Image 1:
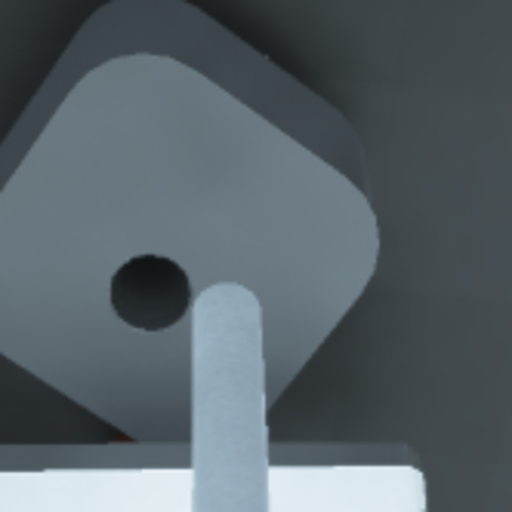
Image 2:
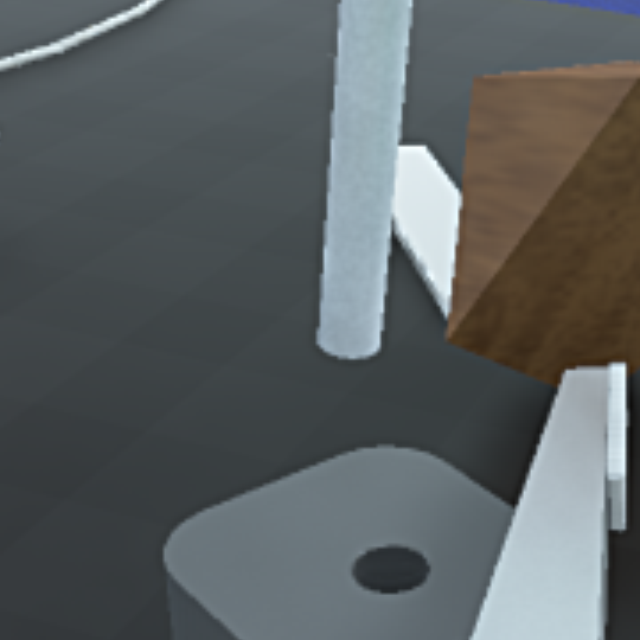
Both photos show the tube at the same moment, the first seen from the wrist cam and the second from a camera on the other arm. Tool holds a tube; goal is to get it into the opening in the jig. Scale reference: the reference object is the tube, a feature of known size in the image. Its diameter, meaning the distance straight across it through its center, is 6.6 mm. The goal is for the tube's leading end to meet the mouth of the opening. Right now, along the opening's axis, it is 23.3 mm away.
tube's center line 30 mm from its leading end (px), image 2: (370, 74)
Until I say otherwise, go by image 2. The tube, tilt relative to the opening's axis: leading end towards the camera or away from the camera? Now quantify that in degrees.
away, 1°
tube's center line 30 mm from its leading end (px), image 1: (230, 474)
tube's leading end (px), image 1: (226, 314)
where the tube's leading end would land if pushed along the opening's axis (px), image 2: (352, 517)
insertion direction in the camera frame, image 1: [0.01, -0.55, 0.83]
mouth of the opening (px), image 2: (391, 567)
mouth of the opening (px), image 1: (150, 293)
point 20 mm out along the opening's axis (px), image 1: (146, 368)
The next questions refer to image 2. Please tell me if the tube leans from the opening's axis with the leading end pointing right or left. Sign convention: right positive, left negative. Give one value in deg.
-5
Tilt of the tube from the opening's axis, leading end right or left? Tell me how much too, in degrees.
left, 5°
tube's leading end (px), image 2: (349, 342)
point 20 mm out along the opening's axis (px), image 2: (391, 414)
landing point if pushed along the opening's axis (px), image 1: (224, 229)
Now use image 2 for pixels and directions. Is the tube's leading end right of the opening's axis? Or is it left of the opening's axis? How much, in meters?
left, 0.0043 m
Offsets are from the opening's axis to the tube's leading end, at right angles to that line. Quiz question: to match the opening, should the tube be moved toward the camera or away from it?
Toward it
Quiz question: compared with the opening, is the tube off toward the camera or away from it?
Away from it
